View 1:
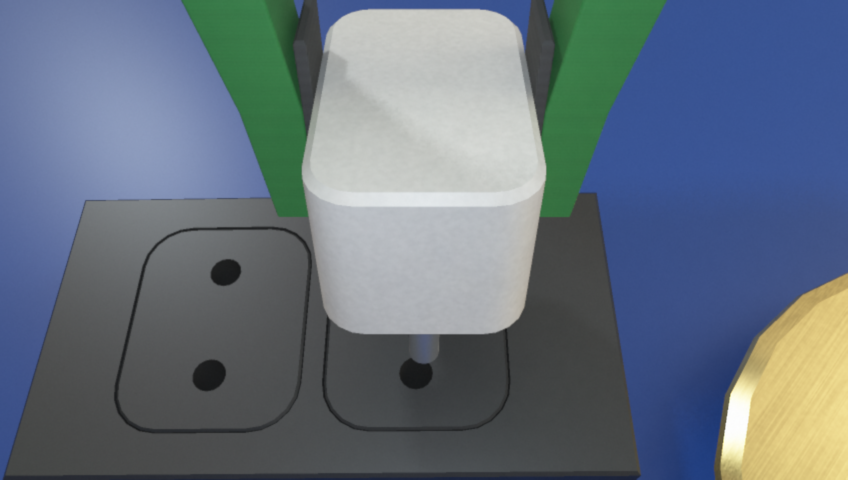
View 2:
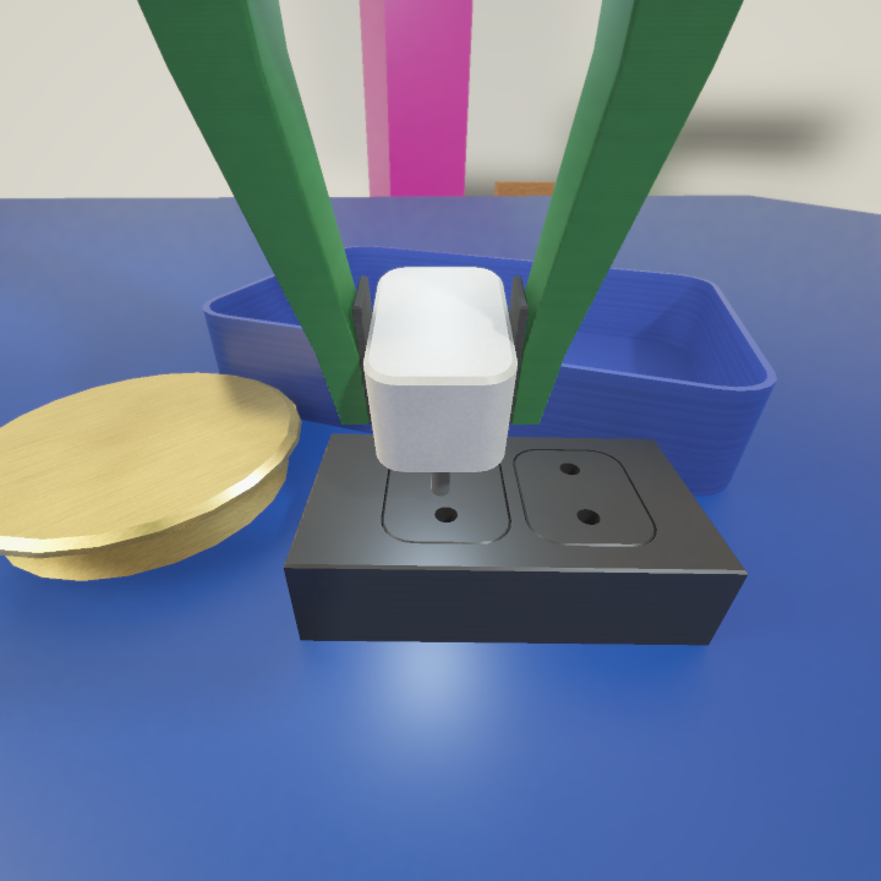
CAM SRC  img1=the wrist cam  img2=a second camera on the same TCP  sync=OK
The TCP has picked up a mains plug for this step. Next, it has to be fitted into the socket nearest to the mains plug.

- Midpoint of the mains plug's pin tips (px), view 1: (424, 302)
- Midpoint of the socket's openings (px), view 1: (416, 319)
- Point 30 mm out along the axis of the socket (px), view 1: (408, 225)
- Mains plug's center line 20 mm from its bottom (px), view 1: (424, 211)
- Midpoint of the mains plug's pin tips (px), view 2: (440, 459)
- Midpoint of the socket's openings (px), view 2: (445, 489)
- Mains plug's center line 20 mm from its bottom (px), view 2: (440, 397)
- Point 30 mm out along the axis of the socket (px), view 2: (449, 381)
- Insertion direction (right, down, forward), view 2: [-0.02, 0.84, 0.55]
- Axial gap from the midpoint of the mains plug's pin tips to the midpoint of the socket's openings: 0.9 cm
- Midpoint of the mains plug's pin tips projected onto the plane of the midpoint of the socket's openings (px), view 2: (439, 486)
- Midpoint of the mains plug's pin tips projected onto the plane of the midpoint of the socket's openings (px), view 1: (425, 324)
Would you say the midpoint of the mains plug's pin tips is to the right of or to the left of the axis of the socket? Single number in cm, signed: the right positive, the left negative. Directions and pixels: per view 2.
-0.2
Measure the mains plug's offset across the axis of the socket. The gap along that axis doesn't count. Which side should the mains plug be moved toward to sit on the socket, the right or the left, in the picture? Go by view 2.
right
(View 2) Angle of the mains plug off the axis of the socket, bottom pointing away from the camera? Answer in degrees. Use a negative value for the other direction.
13
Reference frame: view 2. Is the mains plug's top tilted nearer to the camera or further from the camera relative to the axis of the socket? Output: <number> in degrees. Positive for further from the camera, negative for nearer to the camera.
-13
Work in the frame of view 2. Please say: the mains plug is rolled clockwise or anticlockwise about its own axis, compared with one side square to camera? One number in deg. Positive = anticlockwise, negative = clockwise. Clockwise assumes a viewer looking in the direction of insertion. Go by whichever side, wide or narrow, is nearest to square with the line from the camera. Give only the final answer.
0
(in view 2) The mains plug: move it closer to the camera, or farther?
Closer
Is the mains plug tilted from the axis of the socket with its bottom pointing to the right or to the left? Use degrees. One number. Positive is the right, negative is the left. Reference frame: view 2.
1
